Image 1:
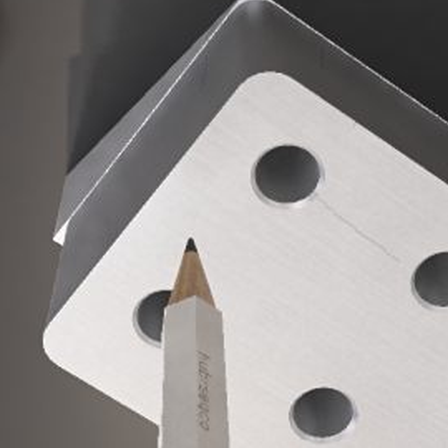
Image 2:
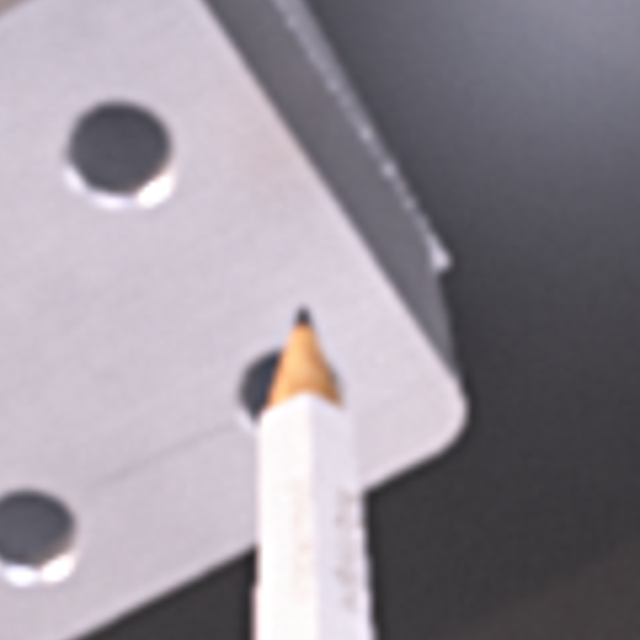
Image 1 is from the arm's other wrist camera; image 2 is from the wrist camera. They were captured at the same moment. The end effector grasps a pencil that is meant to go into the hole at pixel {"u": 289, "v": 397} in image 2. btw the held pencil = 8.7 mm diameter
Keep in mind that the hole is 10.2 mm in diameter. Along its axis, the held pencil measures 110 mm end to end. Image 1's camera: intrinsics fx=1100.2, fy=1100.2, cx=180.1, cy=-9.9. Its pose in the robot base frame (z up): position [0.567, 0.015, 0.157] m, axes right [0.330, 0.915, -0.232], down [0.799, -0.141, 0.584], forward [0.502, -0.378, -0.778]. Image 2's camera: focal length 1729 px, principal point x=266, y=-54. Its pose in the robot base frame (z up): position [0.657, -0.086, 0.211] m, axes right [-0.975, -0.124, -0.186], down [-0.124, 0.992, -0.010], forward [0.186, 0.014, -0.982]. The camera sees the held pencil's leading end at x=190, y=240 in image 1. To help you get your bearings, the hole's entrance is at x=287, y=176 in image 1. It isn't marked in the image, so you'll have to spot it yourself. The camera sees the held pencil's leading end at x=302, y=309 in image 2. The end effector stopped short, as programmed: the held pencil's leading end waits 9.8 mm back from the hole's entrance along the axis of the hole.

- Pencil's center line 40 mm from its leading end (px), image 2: x=313, y=600
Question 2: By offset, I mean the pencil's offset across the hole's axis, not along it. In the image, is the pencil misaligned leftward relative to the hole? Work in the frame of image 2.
No
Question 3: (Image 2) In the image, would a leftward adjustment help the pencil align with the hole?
Yes
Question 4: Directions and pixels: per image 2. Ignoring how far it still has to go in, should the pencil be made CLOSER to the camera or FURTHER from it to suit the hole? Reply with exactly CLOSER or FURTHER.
FURTHER
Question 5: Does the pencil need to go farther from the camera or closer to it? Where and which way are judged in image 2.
Farther from the camera, by 15.9 mm.
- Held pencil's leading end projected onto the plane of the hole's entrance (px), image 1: x=190, y=207
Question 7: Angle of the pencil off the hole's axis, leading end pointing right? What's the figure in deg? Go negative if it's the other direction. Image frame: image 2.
1
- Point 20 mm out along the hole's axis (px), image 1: x=299, y=245
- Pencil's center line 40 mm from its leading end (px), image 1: x=193, y=429
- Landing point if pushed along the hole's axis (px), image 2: x=299, y=258
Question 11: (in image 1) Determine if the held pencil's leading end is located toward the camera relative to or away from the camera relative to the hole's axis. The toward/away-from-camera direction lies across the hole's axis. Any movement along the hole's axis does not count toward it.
Away
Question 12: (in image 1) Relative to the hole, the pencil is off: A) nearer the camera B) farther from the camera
B
